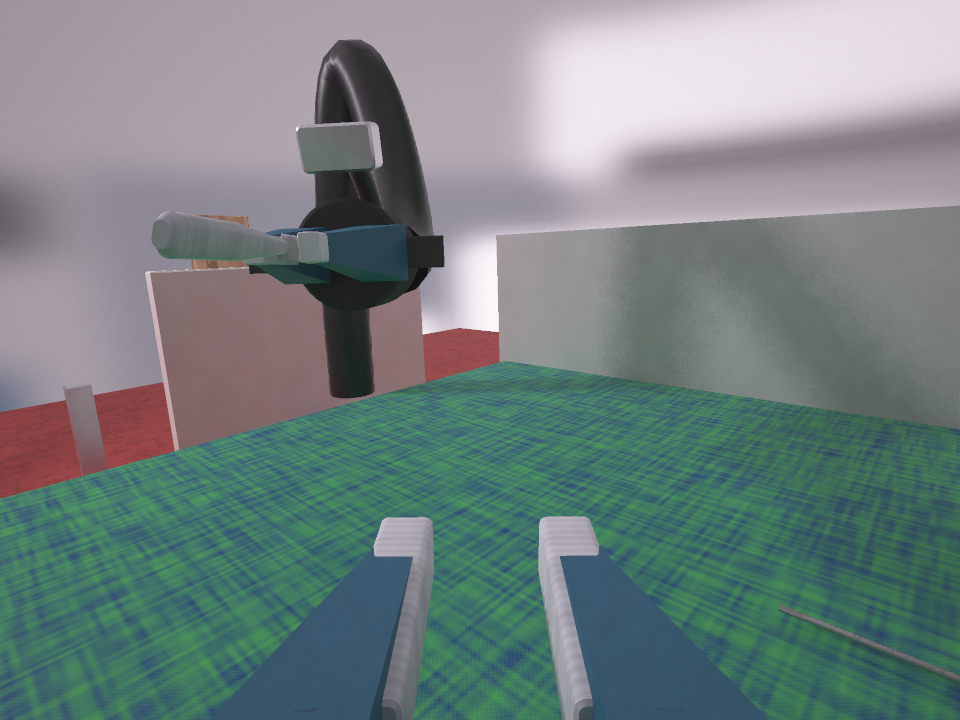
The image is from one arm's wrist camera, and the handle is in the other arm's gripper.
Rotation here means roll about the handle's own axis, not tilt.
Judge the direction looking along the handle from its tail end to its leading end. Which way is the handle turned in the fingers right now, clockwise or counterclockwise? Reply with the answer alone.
Counterclockwise

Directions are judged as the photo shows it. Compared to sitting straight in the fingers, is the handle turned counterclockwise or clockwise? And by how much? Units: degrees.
Clockwise, 15°

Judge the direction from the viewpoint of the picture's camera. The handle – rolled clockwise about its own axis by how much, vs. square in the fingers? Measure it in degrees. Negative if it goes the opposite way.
+15

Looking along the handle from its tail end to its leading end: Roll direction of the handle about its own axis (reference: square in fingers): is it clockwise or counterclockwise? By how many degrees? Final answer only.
Counterclockwise, 15°
